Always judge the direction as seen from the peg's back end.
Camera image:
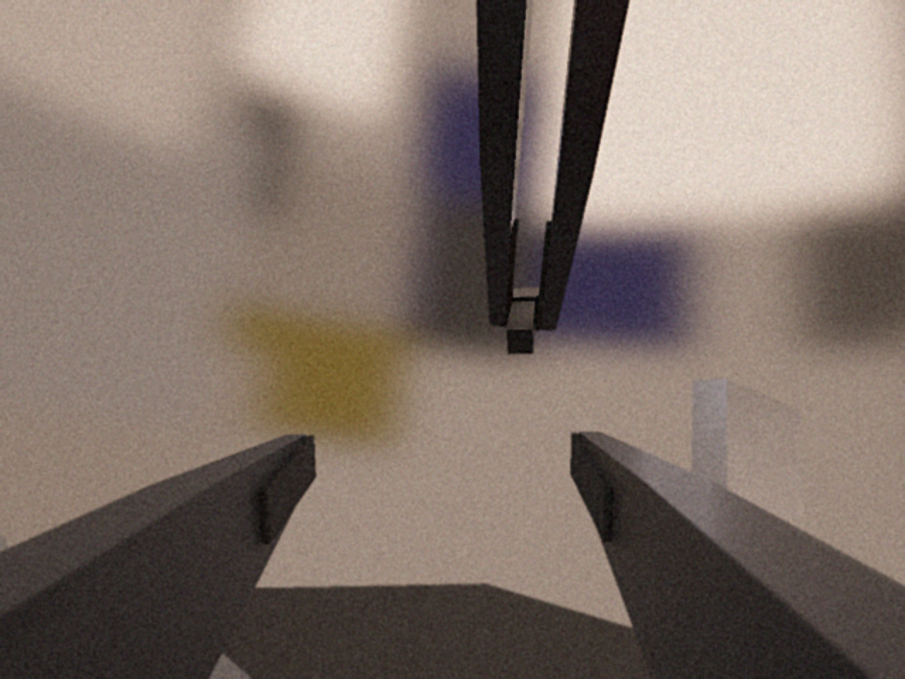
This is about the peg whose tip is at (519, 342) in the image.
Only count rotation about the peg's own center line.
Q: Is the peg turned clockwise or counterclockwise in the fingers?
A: Clockwise
